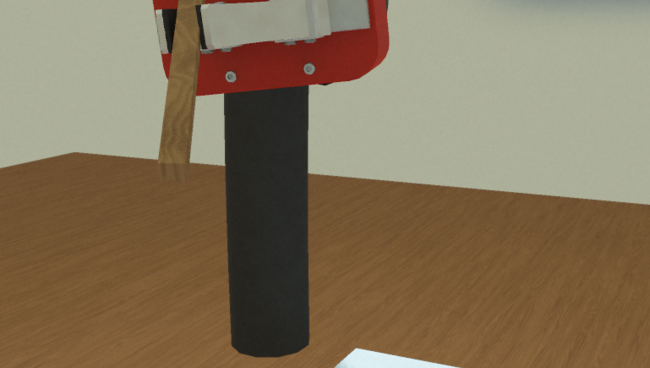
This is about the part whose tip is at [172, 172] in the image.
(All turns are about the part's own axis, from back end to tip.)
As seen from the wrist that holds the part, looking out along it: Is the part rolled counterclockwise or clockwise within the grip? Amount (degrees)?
counterclockwise, 15°

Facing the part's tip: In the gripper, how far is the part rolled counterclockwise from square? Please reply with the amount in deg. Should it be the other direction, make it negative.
-15
